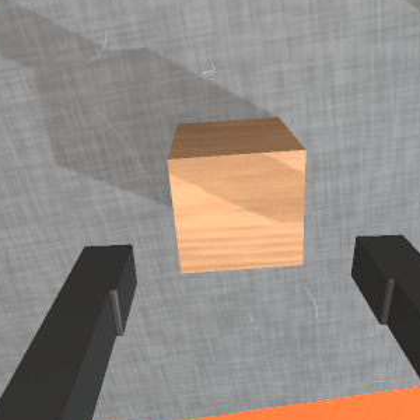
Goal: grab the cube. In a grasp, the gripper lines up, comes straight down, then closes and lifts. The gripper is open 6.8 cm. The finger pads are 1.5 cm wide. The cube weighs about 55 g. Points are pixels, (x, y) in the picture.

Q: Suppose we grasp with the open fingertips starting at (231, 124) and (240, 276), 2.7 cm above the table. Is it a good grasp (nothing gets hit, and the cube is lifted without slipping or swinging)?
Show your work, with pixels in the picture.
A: Way in: clear.
The fingers overlap it by 1.8 cm from their tips.
Width at the pads: 4.4 cm
Once gripped, the pads press on it head-on.
Weight: about 55 g
Center of mass: (234, 188), 0.1 cm horizontally from the middle of where it's gripped
The pads can hold that.
Answer: Yes.
